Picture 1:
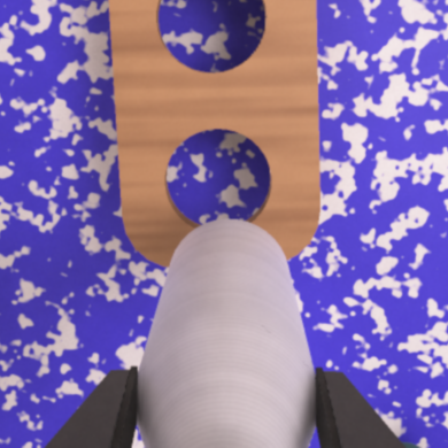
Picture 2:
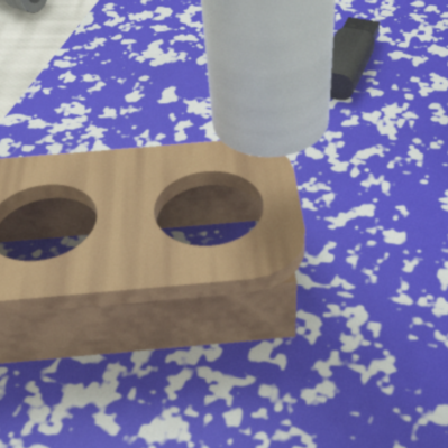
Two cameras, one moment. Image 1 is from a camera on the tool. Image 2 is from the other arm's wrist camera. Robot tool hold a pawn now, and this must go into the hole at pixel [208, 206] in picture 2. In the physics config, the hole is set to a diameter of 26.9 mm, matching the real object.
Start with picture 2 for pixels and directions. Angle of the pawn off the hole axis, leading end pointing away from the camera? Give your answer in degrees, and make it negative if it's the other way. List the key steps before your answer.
Leading end at (270, 121)
20 mm back along its center line: (268, 40)
If it were straight, that would be at (269, 39)
The difference has a component of 0.5 px toward the camera
At about 2.67 px/mm, that's 0.5 / 2.67 = 0.2 mm
Its rear end leans asin(0.2 / 20) = 1° that way, so its leading end points away from the camera
So: 1

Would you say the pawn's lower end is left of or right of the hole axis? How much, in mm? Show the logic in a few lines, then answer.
Leading end at (270, 121), hole at (208, 206)
Gap along the axis ≈ 22.4 mm
Pushed straight in, it lands at (271, 196)
Its miss has a component of 63.6 px right
Scale that way ≈ 4.07 px/mm
Offset = 63.6 / 4.07 = 15.6 mm
So: Right, 15.6 mm

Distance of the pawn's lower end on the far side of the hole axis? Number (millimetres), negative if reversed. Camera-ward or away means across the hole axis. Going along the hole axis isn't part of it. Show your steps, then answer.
Picture 2: leading end at (270, 121), hole at (208, 206)
Picture 1: leading end at (228, 276), hole at (218, 181)
Let g be the gap along the axis, d the offset away from picture 2's camera, and s the offset to the right in picture 2
s ≈ 15.6 mm
In picture 2 it looks 17.6 mm out along the axis: 0.74 g + 0.68 d - 0.04 s = 17.6
In picture 1 it looks 3.8 mm across the axis (right is positive): 1.0 d + 0.08 s = 3.8
Solving: g = 22.3 mm, d = 2.6 mm
So: 2.6

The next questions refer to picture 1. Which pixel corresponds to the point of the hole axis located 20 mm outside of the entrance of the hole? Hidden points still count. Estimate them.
(216, 203)

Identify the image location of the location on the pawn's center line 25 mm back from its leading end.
(227, 333)

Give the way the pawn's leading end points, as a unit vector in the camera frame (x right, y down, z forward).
[0.02, -0.12, 0.99]

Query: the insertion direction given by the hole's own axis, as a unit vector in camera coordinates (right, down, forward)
[0.01, -0.12, 0.99]

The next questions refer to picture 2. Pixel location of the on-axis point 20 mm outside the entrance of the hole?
(201, 141)

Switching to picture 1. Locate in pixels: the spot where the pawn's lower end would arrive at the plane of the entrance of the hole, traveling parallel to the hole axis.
(228, 241)

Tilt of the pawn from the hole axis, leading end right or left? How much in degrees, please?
Right, 1 degree

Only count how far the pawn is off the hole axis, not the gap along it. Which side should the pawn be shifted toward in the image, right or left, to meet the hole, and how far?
Left, 3.1 mm

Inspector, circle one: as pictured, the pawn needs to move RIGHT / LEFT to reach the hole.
Left
